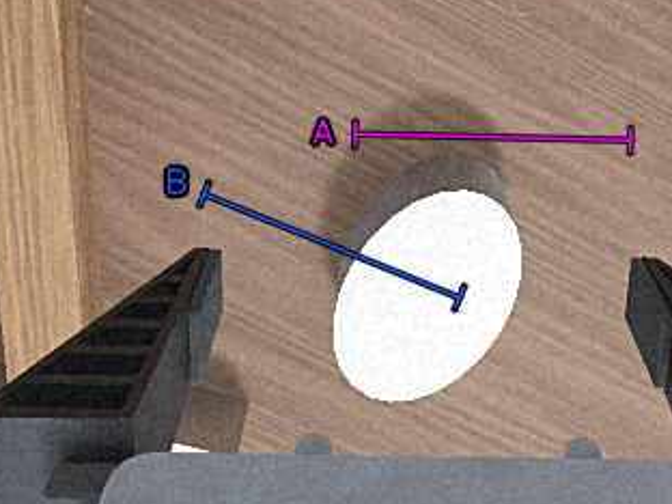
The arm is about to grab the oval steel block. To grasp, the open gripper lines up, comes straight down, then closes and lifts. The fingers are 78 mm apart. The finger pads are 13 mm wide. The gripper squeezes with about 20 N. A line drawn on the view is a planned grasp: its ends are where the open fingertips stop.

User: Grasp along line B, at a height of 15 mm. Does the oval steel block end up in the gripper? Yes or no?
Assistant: No
